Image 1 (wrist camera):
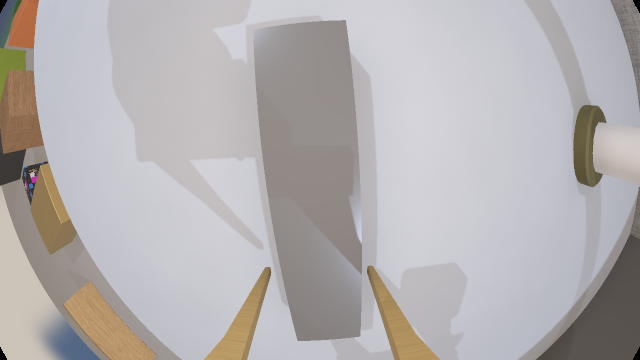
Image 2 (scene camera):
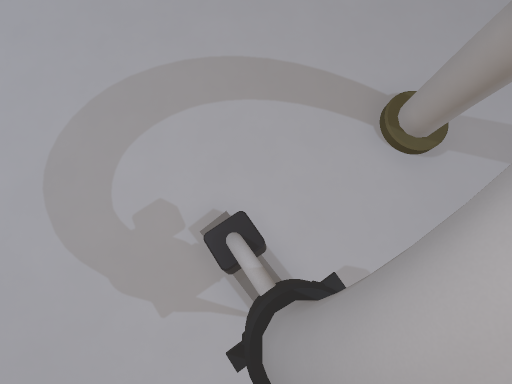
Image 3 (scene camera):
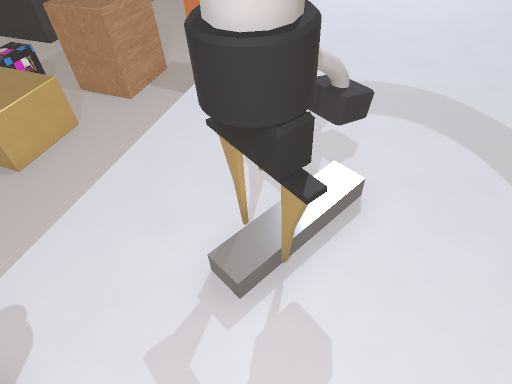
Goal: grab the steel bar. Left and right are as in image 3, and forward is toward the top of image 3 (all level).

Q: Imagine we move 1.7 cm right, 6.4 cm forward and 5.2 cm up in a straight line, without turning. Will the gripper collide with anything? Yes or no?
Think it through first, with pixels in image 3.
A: Path of the gripper's tip: [264, 241] to [278, 155]
Height above the table: 1.4 cm to 6.6 cm
After 1.2 cm, a finger hits the steel bar at [283, 246].
Answer: Yes
